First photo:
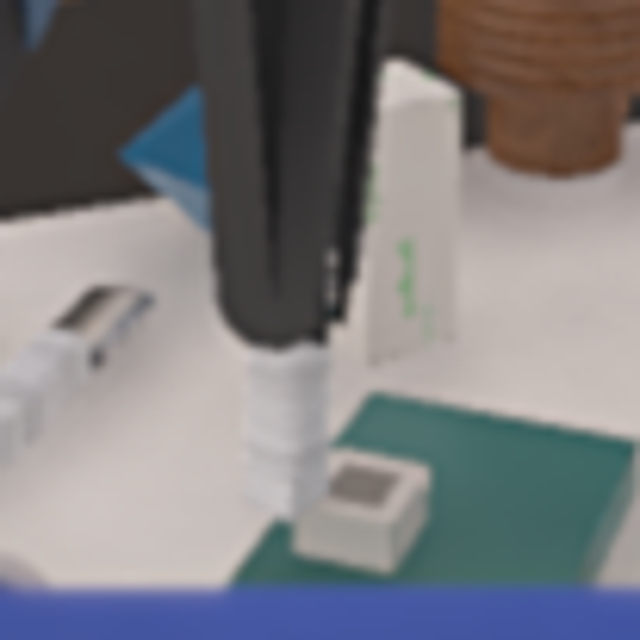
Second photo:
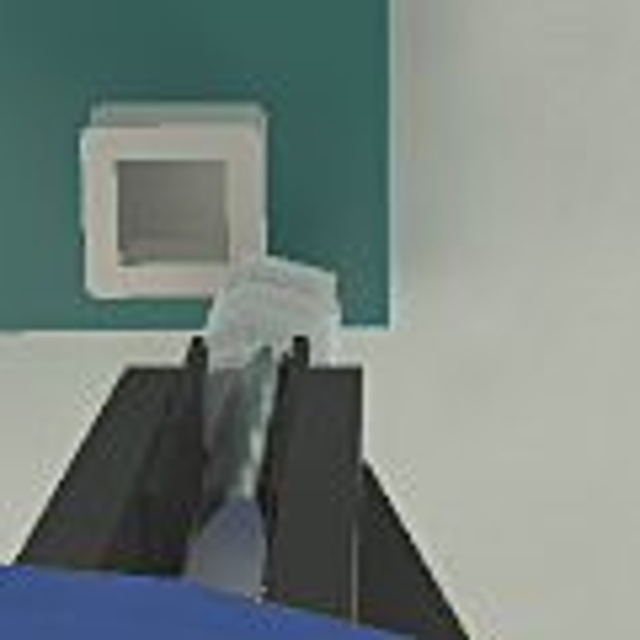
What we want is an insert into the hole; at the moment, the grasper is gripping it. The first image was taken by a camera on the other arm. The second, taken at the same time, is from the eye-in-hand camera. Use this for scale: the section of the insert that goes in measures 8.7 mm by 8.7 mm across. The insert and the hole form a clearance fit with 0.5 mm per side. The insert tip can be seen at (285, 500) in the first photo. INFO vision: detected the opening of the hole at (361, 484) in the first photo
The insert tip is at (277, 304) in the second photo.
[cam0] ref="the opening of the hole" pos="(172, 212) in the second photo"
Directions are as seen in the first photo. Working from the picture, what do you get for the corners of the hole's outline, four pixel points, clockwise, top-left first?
(344, 461), (404, 473), (380, 508), (318, 496)
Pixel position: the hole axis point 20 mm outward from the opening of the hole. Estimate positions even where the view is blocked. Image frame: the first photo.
(361, 365)
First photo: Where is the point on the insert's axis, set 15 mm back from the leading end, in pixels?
(287, 408)
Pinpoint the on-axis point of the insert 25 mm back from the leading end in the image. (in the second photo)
(254, 414)
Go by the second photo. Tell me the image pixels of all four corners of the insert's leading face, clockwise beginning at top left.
(244, 249), (334, 273), (309, 358), (221, 334)
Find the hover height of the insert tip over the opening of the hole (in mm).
1
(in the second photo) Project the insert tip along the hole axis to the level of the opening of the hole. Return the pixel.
(277, 299)
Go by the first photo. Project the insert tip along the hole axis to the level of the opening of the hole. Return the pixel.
(286, 507)
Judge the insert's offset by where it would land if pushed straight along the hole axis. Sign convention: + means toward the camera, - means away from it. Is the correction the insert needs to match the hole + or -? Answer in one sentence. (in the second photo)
The correction is +.
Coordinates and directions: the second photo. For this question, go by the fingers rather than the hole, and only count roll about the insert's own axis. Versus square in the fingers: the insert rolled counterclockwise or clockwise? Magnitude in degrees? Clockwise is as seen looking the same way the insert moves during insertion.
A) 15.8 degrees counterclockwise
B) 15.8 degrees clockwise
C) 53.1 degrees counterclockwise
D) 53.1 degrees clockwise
B
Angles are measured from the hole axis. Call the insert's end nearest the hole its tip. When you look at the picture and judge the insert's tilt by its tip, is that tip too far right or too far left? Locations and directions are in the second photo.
The tip is too far right.
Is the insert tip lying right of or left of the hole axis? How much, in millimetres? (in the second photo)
11 mm right
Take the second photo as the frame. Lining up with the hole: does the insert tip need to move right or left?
Left
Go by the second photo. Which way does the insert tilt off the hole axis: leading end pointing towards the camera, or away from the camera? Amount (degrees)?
0.8 degrees away
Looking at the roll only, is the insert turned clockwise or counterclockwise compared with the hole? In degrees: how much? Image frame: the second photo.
15.9 degrees clockwise
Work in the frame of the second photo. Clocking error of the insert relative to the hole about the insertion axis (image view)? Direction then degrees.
CW 15.9 deg
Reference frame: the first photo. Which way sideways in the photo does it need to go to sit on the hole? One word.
right
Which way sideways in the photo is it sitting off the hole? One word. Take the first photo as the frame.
left
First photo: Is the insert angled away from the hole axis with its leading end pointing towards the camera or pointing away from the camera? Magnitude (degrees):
1.7 degrees towards
